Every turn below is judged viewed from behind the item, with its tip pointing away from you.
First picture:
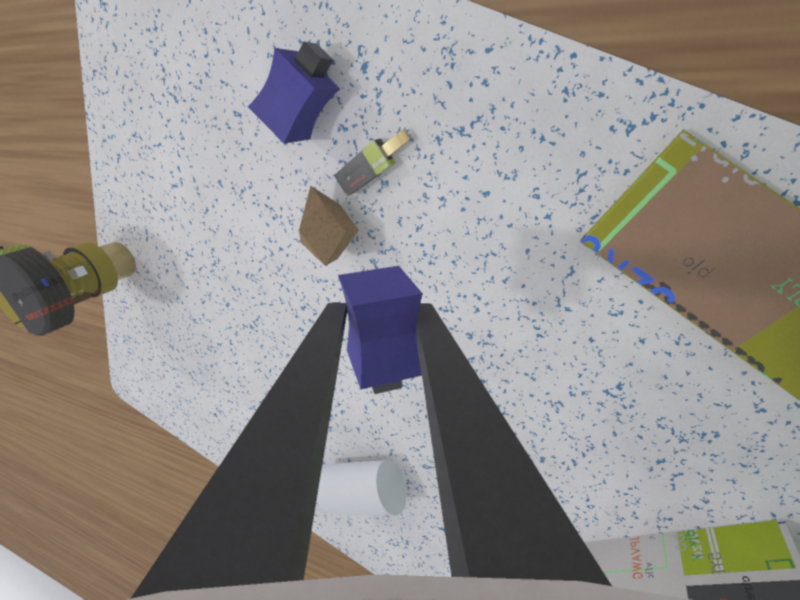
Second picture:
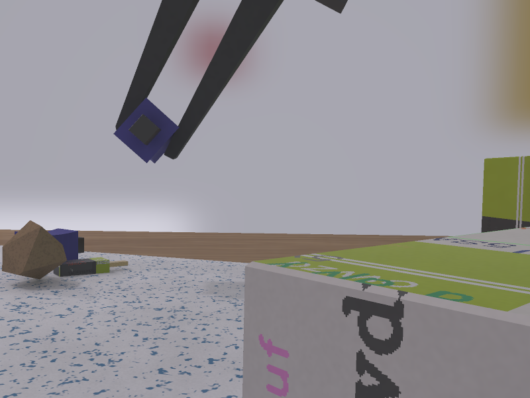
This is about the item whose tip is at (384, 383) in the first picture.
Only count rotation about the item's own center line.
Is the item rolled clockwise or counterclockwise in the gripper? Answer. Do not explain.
Counterclockwise
